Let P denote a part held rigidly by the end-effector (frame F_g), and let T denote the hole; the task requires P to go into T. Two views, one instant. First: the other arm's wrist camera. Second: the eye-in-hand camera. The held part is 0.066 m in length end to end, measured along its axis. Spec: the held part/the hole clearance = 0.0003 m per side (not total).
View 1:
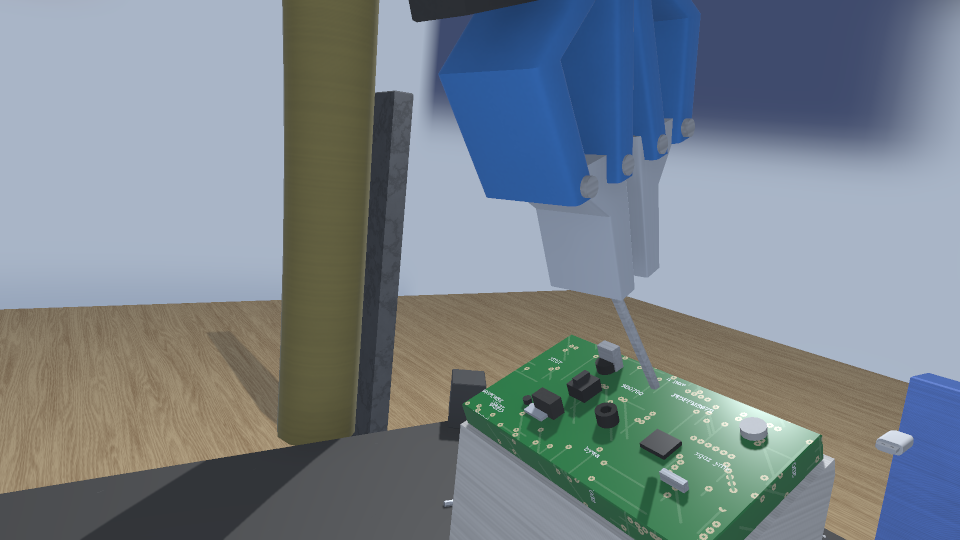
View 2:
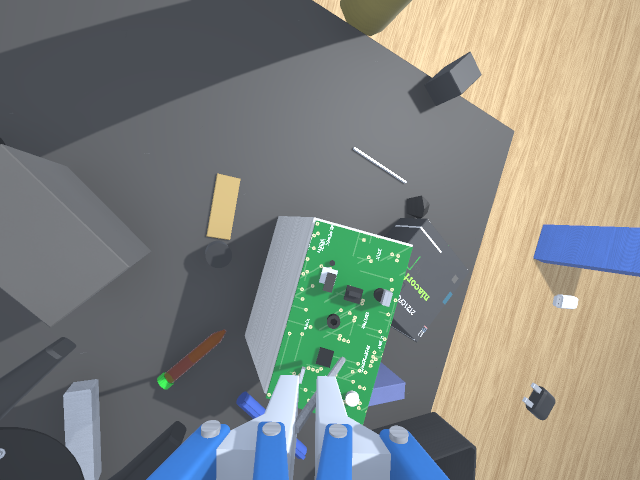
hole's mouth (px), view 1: (605, 409)
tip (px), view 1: (655, 386)
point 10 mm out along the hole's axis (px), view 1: (600, 383)
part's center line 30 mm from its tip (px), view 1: (624, 316)
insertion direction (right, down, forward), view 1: [0.24, 0.89, 0.39]
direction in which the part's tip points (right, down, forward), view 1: [0.42, 0.74, 0.52]
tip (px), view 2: (342, 359)
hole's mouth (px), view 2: (333, 322)
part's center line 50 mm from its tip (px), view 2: (311, 404)
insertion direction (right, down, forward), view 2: [0.04, 0.02, 1.00]
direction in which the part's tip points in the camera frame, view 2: [0.30, 0.06, 0.95]
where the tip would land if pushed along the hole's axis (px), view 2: (341, 352)
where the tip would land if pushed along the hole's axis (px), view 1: (659, 411)

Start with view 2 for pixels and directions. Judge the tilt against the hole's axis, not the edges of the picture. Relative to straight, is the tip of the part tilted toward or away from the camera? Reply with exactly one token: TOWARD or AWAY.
AWAY

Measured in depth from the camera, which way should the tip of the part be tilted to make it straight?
Toward the camera

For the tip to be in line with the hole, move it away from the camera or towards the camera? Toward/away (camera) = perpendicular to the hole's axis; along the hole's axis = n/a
towards

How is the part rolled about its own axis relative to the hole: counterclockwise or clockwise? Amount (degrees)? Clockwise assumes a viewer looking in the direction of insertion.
Unclear from this view: probably between 8 degrees clockwise and 25 degrees counterclockwise. A closer look or another angle would help.

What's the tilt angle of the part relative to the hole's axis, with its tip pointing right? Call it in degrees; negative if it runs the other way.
15
